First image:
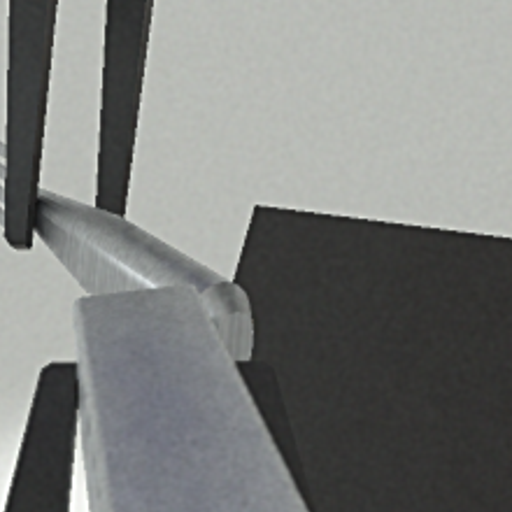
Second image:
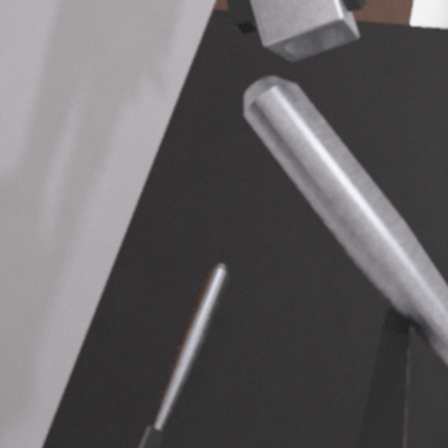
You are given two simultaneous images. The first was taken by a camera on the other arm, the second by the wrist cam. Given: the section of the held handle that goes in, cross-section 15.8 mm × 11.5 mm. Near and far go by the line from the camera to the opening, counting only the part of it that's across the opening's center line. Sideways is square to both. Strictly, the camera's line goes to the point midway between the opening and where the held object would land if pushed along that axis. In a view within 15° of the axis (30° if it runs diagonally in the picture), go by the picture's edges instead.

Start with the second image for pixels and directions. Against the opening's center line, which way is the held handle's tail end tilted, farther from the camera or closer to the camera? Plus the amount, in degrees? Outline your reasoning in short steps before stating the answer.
If it were straight, the held handle would be seen about 78° from end-on
It's seen about 73° from end-on
Its tail end leans 78 - 73 = 5° closer to the camera, so its leading end points farther from the camera
=> 5° closer

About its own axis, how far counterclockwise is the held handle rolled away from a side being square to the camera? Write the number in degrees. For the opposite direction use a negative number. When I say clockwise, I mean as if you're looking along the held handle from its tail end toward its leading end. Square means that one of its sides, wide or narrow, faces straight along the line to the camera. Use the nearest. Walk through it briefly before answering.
Across its leading end, its midline runs from (249, 96) to (271, 76)
Square to the camera, that would run from (247, 95) to (273, 77)
So it's rolled about 21° counterclockwise
=> 21

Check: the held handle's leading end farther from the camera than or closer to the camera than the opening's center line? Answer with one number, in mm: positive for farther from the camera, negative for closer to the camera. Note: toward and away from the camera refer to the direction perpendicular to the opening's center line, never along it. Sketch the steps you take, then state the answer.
The second image: leading end at (260, 86), opening at (315, 42)
The first image: leading end at (233, 344), opening at (139, 367)
Let g be the gap along the axis, d the offset away from the second image's camera, and s the offset to the right in the second image
s ≈ -14.3 mm
In the second image it looks 5.9 mm out along the axis: 0.97 g + 0.25 d + 0.01 s = 5.9
In the first image it looks -1.2 mm out along the axis: 0.46 g - 0.89 d - 0.02 s = -1.2
Solving: g = 5.1 mm, d = 4.3 mm
=> 4.3

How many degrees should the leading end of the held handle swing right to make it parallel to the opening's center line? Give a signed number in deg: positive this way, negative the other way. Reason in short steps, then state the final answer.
Leading end at (260, 86)
50 mm back along its center line: (402, 269)
If it were straight, that would be at (325, 315)
The difference has a component of 86.3 px right
At about 5.0 px/mm, that's 86.3 / 5.0 = 17.3 mm
Its tail end leans asin(17.3 / 50) = 20° that way, so its leading end points left
=> 20

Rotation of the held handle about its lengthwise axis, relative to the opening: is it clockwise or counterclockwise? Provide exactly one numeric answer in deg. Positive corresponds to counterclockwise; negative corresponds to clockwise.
10

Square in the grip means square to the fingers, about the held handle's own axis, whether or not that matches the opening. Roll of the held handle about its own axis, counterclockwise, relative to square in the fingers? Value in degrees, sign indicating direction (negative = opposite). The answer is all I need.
11
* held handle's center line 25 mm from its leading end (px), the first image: (152, 287)
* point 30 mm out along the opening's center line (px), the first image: (116, 282)
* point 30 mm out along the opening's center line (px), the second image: (356, 171)
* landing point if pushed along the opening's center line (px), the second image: (254, 65)
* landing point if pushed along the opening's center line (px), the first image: (242, 361)
